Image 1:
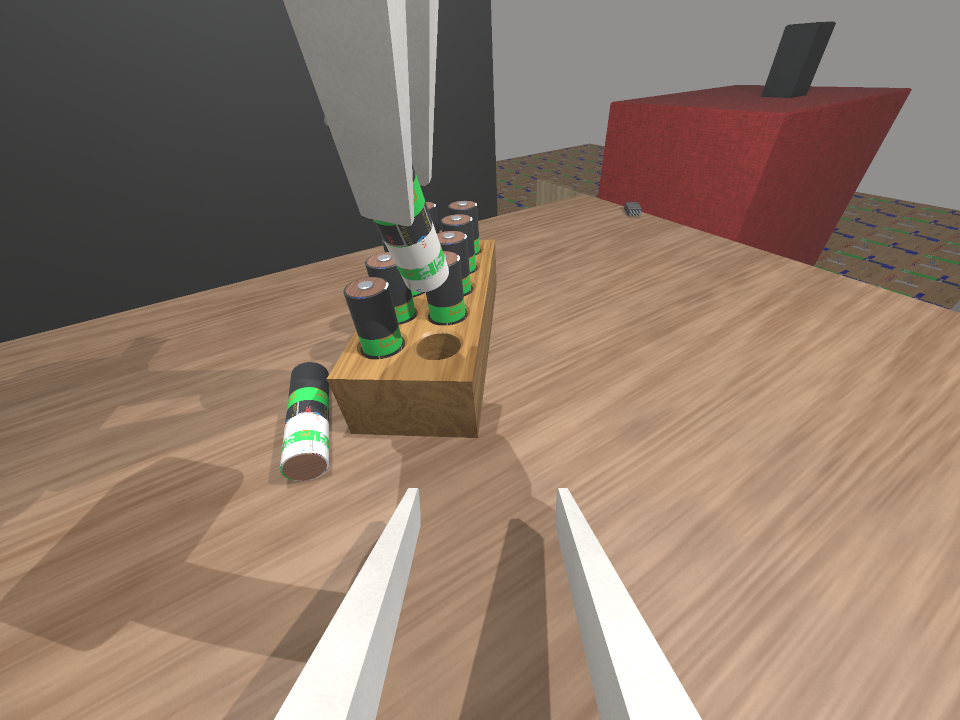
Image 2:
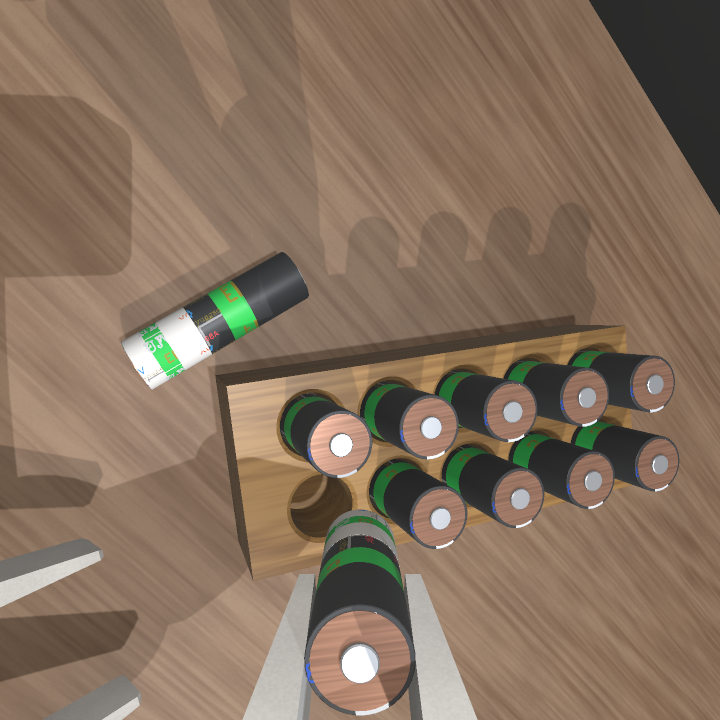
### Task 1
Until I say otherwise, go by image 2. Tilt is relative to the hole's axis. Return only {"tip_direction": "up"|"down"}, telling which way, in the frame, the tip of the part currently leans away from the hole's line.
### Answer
{"tip_direction": "down"}
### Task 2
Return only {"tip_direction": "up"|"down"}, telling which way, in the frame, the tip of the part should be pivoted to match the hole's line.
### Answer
{"tip_direction": "up"}
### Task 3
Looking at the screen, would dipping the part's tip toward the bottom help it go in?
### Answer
No
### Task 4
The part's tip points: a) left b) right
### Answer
b
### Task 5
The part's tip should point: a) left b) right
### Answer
a
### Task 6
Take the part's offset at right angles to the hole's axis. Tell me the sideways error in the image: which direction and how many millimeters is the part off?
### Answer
Right, 1 mm
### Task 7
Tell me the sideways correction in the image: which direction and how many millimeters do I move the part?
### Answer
Left, 1 mm
